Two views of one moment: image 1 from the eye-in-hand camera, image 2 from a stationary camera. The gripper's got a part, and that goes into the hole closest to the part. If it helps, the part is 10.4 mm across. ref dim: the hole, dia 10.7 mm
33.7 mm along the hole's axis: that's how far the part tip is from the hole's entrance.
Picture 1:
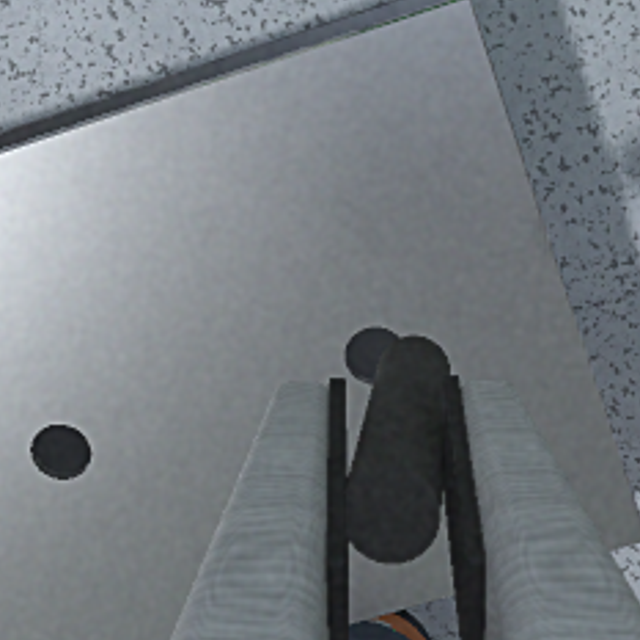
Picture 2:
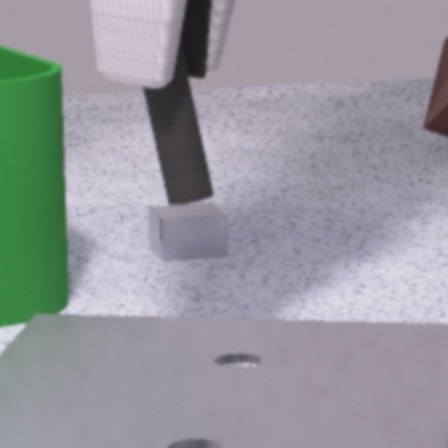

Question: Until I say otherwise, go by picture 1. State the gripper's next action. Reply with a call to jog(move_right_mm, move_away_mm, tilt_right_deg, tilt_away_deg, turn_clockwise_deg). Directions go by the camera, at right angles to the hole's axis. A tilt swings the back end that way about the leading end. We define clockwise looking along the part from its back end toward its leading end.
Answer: jog(-5.9, 14.1, 4, 10, 0)
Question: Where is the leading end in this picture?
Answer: [414, 371]
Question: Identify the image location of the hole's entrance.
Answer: [375, 356]
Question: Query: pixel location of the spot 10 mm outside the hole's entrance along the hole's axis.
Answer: [375, 383]
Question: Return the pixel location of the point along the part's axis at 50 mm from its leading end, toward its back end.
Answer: [391, 507]
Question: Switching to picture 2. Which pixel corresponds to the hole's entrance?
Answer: [238, 360]
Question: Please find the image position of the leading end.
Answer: [191, 198]
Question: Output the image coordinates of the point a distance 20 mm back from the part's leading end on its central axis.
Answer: [172, 111]
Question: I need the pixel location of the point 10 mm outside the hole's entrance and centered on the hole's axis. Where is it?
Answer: [237, 316]
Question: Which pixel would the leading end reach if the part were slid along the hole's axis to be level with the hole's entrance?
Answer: [194, 346]
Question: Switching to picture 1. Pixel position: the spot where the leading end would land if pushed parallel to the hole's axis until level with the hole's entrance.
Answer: [410, 278]
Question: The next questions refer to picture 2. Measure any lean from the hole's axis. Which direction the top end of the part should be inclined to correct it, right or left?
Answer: It should be inclined to the right.
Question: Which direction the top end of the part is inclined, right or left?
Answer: It is inclined to the left.
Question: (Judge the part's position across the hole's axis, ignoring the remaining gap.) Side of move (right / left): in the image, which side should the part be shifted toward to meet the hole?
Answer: Right
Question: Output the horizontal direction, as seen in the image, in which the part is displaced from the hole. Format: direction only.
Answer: left
